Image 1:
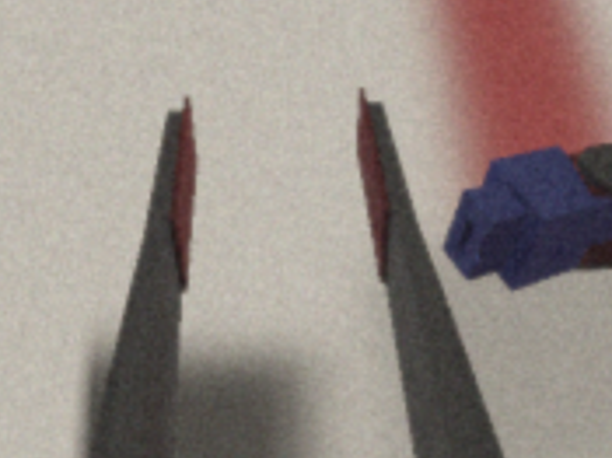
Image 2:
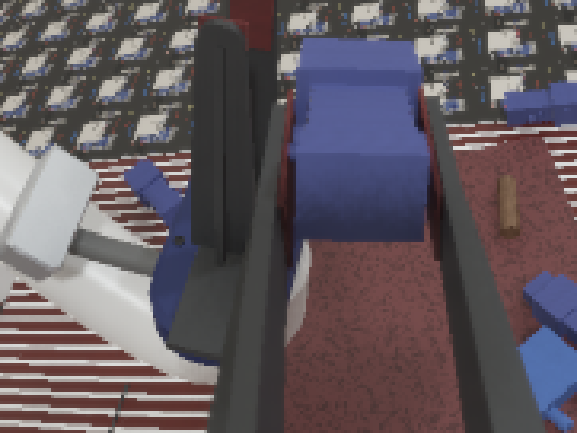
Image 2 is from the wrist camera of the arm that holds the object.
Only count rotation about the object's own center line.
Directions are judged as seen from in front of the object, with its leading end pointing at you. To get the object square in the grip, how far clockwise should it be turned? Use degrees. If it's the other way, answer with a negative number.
5

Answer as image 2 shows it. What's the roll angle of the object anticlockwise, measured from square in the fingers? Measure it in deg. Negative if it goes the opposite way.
-5
